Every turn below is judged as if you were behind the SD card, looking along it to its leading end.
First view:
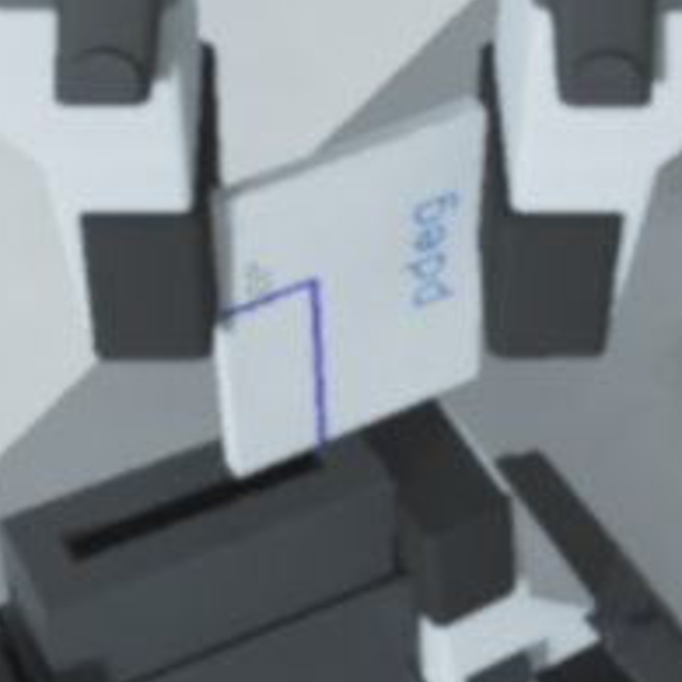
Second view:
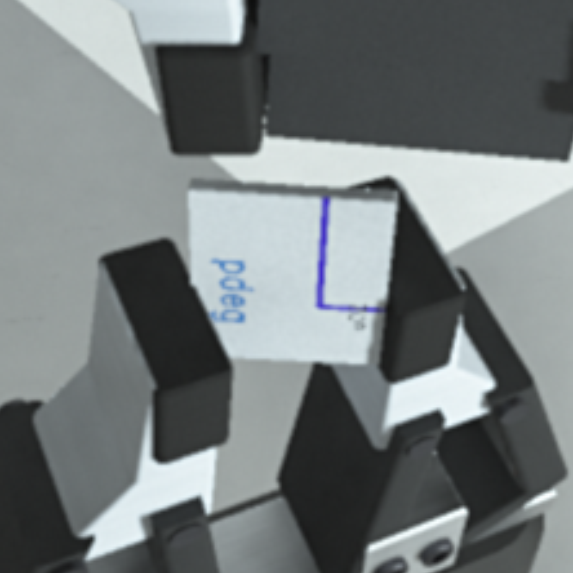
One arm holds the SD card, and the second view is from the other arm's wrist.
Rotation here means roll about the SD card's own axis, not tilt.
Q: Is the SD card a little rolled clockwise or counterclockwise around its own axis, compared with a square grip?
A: counterclockwise
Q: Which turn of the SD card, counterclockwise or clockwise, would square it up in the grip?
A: clockwise
